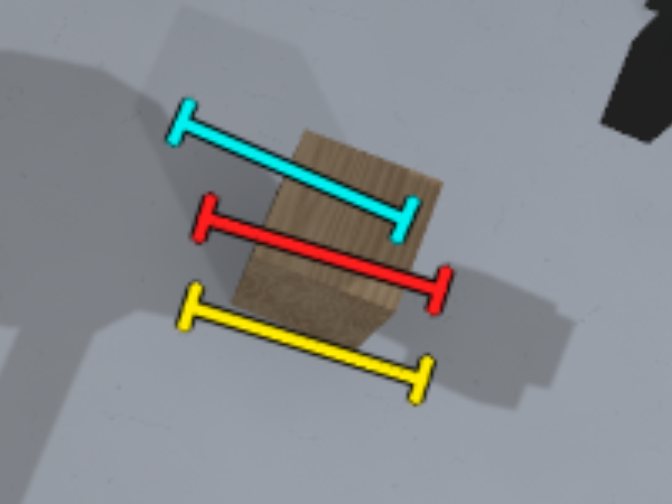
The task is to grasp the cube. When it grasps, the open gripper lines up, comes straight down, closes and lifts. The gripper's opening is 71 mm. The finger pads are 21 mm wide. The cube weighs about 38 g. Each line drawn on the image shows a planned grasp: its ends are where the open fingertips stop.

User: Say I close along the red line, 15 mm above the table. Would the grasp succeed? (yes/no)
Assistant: yes
